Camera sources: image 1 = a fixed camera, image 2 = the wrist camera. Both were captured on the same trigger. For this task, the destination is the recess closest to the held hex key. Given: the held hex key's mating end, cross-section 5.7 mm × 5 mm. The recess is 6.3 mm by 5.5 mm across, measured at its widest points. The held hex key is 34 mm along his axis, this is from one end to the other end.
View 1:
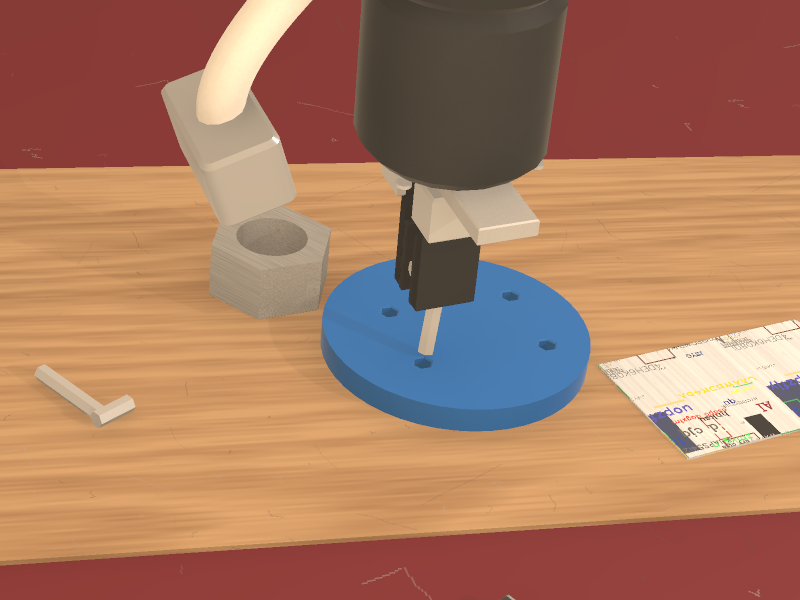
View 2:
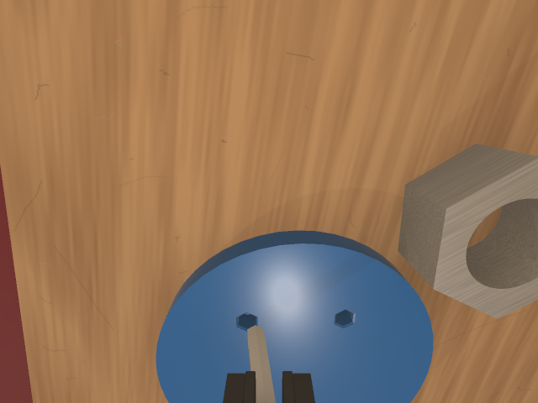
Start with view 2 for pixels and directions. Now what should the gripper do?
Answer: Swing the held hex key's tail end 6° left and 7° toward the camera, pivoting on its leading end. Shift the held hex key 2.6 mm left and 1.7 mm toward the camera. Then guide it straight in.
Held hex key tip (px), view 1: [425, 352]
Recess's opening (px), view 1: [422, 362]
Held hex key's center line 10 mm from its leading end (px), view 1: [430, 325]
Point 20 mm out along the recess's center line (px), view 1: [429, 311]
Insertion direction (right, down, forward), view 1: [-0.10, 0.83, 0.55]
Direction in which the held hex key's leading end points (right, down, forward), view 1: [-0.17, 0.89, 0.42]
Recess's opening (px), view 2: [246, 321]
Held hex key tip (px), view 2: [255, 331]
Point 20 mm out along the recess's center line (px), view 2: [244, 380]
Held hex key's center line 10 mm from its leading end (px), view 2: [259, 361]
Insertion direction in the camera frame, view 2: [-0.04, -0.33, 0.94]
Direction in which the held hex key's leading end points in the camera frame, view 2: [-0.15, -0.44, 0.89]
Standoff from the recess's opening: 2.0 mm
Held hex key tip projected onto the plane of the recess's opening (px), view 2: [255, 326]
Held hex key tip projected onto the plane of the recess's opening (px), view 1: [424, 357]

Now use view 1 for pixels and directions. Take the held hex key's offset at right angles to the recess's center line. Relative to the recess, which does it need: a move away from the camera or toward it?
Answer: toward

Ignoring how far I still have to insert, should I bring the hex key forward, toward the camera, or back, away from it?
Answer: I should bring it forward.
